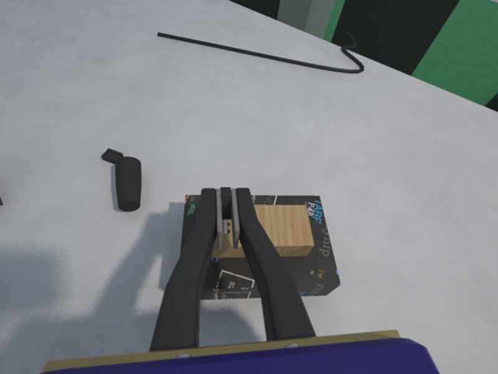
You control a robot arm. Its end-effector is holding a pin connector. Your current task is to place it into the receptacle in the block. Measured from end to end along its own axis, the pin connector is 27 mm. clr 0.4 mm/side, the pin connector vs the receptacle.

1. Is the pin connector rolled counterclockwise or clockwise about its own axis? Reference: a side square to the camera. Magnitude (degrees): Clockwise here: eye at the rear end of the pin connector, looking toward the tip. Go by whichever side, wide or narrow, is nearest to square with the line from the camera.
counterclockwise, 3 degrees
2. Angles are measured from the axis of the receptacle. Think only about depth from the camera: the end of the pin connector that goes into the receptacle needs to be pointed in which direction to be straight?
Away from the camera
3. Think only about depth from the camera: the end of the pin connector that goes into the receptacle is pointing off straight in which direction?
Toward the camera
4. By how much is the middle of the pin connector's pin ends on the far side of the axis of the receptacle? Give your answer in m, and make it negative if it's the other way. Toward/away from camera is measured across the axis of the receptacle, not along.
-0.0076
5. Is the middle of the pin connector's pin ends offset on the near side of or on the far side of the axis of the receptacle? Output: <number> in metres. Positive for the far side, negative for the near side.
-0.0076
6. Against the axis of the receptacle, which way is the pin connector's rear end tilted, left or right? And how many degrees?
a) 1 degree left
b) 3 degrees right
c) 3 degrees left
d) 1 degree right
c
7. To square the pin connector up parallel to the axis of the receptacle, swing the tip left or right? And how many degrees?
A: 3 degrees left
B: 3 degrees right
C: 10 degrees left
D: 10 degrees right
A
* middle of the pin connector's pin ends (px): x=225, y=230
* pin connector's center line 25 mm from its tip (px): x=225, y=193
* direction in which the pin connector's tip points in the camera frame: [-0.04, 0.91, 0.41]
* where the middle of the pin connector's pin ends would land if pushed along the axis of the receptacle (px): x=225, y=238
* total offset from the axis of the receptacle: 0.0077 m
